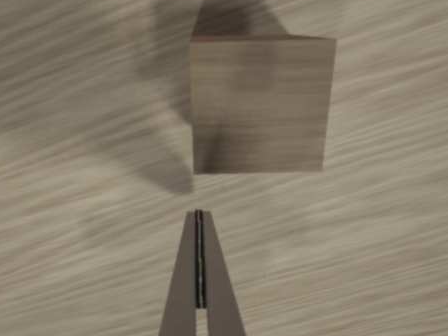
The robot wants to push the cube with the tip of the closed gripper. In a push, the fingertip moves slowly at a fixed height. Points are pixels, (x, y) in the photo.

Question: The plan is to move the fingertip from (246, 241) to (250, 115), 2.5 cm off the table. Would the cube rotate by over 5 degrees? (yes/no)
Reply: no
